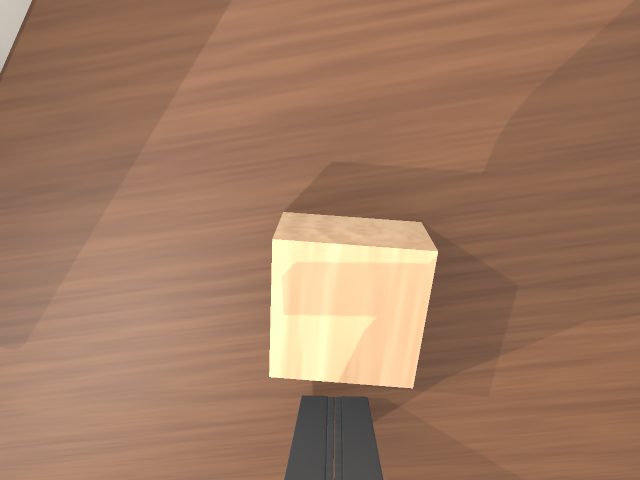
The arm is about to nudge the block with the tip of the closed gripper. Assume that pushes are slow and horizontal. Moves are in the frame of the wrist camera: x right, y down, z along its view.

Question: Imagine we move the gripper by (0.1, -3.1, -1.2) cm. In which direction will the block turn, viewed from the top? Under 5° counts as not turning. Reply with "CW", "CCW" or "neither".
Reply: neither

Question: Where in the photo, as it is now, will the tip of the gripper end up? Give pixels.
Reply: (338, 324)
